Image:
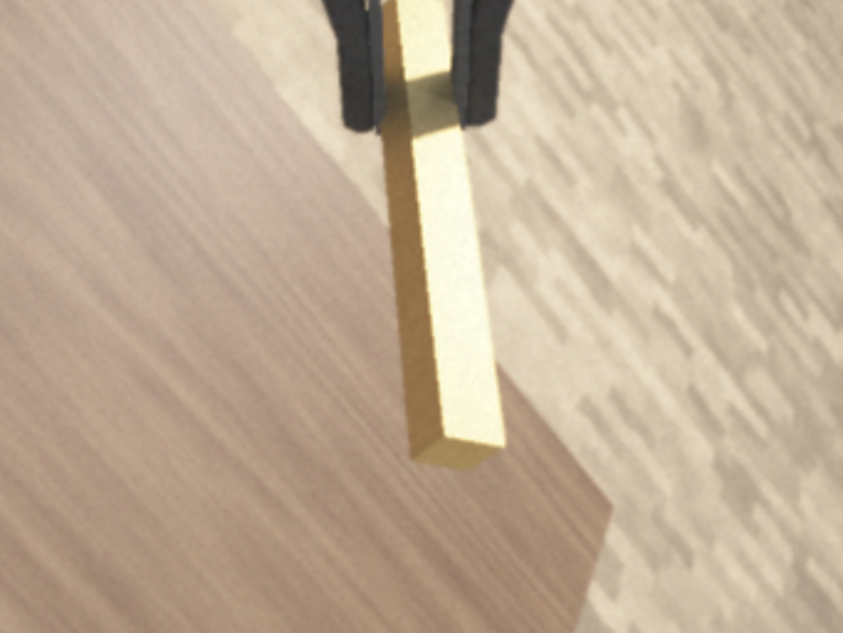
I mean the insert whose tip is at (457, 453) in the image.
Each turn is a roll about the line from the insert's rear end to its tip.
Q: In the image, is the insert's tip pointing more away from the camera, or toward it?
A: Toward

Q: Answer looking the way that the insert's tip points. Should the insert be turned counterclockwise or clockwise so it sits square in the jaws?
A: Clockwise
